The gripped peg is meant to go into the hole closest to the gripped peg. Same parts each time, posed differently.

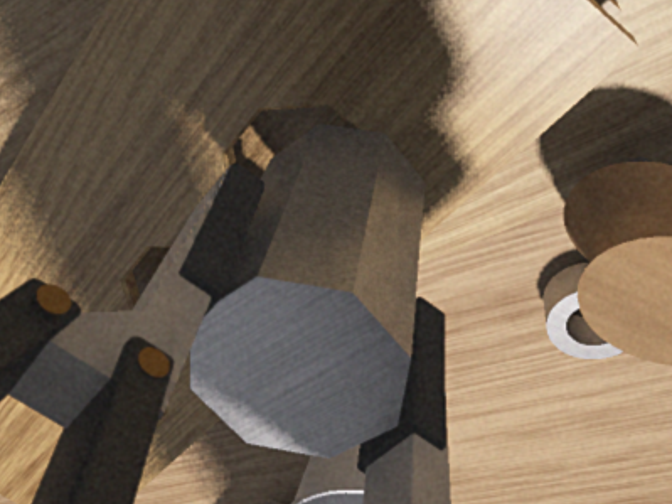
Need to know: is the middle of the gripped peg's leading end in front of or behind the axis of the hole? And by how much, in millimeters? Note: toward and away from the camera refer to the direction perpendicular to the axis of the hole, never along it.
0.8 mm behind

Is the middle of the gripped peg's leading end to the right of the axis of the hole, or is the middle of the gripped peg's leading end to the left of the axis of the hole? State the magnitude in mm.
10.1 mm right
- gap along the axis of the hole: 1.9 mm

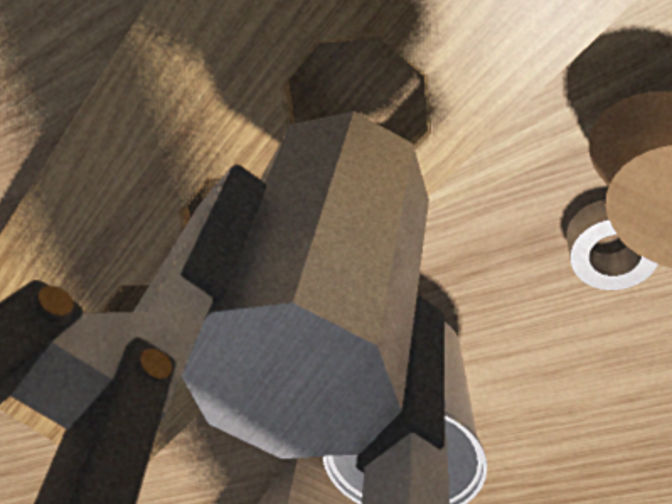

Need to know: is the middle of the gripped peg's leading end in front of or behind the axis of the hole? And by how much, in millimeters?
5.5 mm behind

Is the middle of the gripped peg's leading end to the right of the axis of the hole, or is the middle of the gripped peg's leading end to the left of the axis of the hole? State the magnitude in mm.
2.5 mm right
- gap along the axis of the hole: 30.7 mm

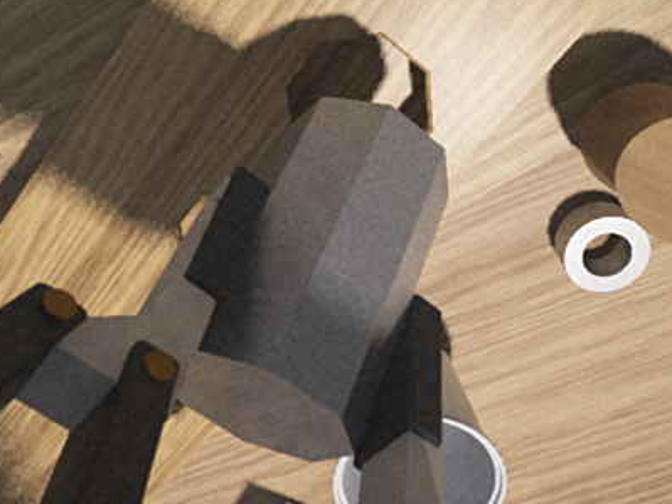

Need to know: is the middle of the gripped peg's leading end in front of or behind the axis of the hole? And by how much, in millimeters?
2.8 mm behind

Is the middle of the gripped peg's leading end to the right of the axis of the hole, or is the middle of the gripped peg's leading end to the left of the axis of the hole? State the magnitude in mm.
1.3 mm right
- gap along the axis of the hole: 33.9 mm

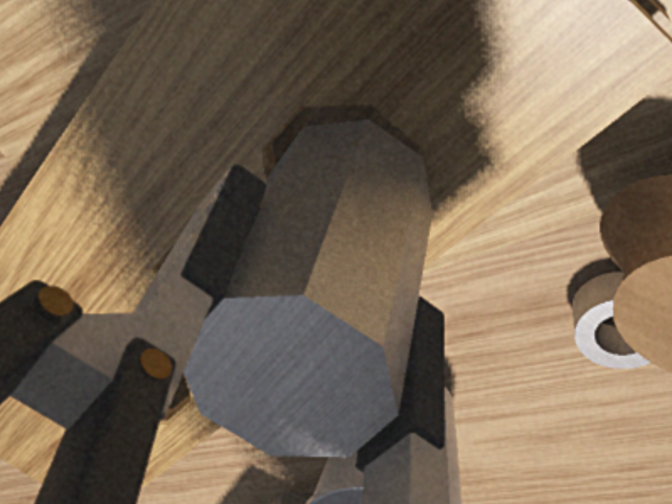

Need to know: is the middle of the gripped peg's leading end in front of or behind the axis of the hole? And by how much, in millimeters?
0.7 mm behind

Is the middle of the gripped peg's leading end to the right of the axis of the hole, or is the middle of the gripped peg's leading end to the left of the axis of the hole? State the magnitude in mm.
2.9 mm right
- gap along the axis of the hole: 3.9 mm

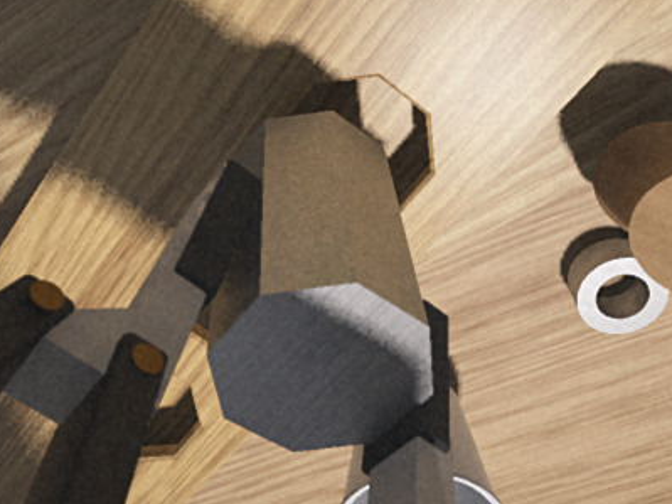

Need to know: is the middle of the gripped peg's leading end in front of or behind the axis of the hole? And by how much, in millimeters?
4.1 mm behind

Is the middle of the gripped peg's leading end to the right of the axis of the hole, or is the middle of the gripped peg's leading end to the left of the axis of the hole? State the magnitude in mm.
10.3 mm left
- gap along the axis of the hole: 13.4 mm

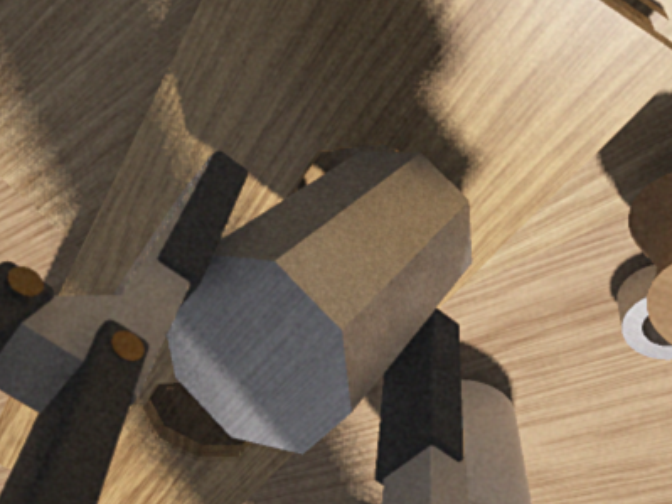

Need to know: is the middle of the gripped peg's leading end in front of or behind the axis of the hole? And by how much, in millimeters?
3.3 mm in front

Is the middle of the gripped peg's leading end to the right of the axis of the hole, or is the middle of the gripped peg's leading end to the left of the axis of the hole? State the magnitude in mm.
7.2 mm right
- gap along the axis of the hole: 7.6 mm

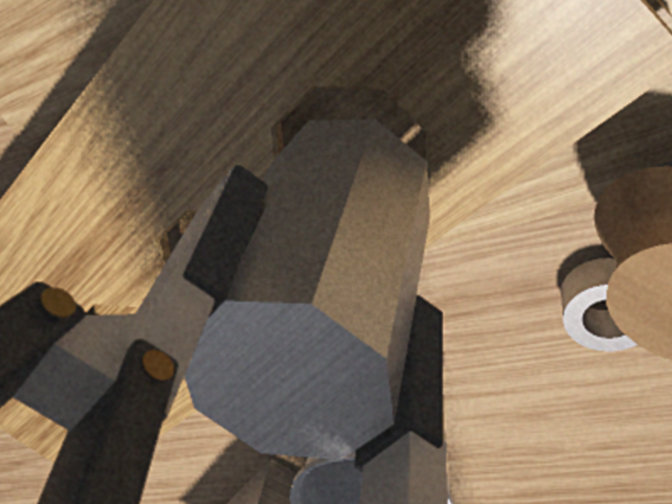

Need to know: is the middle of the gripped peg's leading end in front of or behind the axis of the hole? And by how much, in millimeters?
1.3 mm behind

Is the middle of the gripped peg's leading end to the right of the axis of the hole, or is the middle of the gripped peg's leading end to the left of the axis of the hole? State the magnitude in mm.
2.3 mm right
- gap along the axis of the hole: 11.0 mm

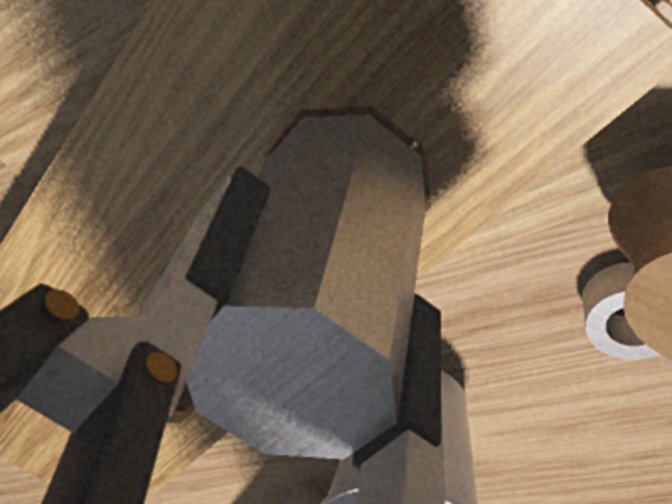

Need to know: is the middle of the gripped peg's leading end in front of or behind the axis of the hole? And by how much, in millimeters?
0.0 mm

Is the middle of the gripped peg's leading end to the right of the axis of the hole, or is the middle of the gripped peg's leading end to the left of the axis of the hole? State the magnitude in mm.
0.0 mm
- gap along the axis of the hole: 2.4 mm
